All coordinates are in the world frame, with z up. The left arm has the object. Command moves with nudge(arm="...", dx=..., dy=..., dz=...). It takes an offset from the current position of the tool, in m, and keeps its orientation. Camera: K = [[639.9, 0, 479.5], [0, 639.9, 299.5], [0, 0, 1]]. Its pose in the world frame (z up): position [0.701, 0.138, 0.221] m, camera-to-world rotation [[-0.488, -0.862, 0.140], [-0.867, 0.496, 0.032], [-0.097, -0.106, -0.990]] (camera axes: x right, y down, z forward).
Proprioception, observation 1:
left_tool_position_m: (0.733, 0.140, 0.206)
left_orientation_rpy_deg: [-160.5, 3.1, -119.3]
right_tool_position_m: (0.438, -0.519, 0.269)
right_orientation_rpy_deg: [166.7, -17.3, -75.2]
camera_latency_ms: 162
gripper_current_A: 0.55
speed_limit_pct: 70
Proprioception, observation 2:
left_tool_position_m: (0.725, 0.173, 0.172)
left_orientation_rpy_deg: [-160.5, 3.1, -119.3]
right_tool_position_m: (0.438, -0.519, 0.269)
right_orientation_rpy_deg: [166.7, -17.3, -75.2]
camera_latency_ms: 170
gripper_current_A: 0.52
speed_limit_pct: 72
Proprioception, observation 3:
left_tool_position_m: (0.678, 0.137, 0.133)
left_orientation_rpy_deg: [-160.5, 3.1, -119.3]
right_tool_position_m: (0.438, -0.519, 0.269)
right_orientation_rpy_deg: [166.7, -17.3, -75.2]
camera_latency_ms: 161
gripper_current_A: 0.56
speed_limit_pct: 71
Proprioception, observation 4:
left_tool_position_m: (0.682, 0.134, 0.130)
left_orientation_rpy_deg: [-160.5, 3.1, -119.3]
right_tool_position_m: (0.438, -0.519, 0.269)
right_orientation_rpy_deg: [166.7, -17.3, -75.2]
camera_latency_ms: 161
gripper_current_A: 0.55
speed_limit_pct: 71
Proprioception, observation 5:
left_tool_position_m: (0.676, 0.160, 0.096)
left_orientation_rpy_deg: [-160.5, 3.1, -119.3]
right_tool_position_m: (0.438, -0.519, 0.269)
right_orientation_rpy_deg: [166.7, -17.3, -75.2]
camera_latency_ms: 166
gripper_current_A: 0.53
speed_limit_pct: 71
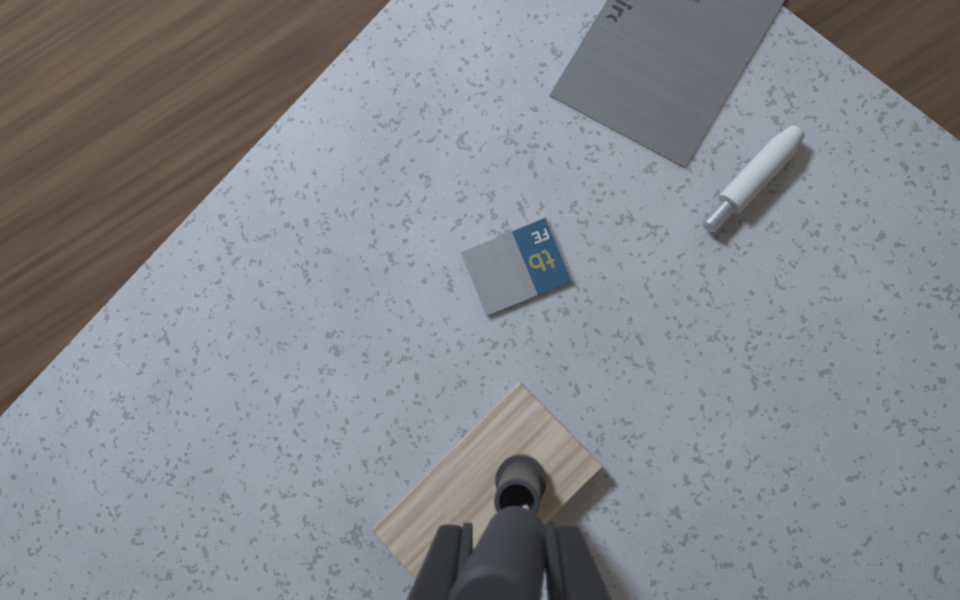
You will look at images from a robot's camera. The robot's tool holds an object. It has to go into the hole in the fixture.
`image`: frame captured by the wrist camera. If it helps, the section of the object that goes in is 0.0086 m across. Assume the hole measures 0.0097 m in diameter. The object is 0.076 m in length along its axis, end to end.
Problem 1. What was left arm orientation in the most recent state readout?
[-160.5, 3.1, -119.3]
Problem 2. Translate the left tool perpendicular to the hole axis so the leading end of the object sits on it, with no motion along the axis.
nudge(arm="left", dx=0.001, dy=0.003, dz=0.000)
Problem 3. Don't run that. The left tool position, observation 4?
(0.682, 0.134, 0.130)
